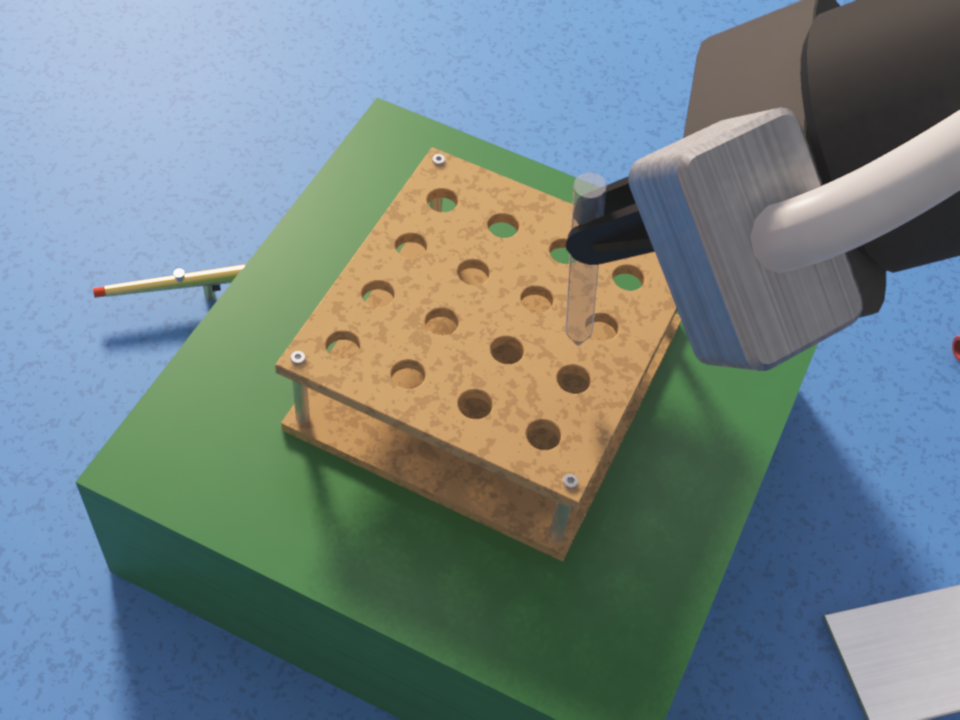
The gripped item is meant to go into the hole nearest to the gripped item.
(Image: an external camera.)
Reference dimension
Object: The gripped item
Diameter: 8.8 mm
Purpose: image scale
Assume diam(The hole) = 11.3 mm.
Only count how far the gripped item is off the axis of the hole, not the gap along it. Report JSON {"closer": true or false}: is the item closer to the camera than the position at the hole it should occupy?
{"closer": false}
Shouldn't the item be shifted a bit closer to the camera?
Yes
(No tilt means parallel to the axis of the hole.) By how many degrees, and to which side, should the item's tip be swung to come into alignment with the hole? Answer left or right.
5 degrees, left
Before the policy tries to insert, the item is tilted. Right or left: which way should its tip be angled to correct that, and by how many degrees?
Left, 5 degrees
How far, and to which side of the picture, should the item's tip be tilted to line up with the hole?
5° to the left
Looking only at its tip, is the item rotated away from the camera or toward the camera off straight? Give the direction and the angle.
Away from the camera, 4°
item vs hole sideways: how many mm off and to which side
1.4 mm, left
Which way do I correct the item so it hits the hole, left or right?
right
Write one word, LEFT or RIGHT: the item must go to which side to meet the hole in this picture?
RIGHT
